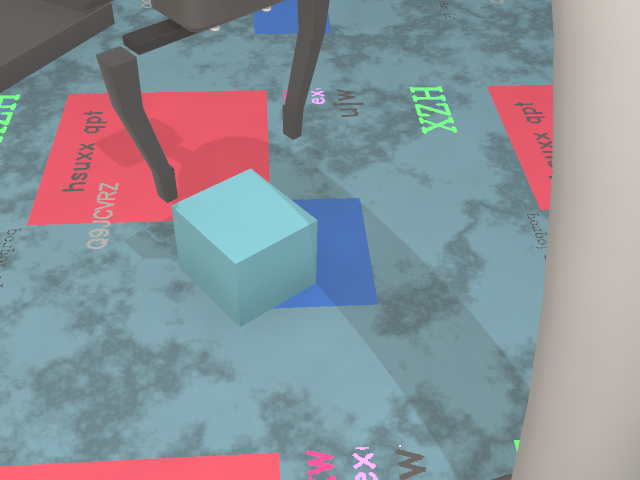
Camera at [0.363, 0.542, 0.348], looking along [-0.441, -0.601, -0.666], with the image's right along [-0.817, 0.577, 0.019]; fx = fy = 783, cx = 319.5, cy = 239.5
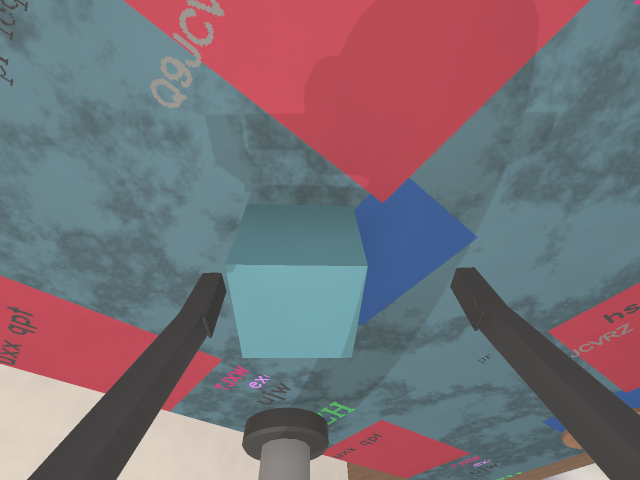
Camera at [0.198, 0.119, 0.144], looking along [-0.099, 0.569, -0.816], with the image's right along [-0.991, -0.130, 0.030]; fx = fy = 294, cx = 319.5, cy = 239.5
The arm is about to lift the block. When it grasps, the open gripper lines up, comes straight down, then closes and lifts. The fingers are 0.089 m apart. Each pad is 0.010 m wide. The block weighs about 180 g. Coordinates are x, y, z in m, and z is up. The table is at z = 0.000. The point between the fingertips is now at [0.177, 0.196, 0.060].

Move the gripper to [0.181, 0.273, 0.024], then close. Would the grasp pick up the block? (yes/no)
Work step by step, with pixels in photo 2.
Open fingertips: [238, 331] and [378, 327]
Their height above the table: 0.024 m
Way in: clear.
Between the pads: nothing. They close 0.005 m to the side of it.
Answer: no
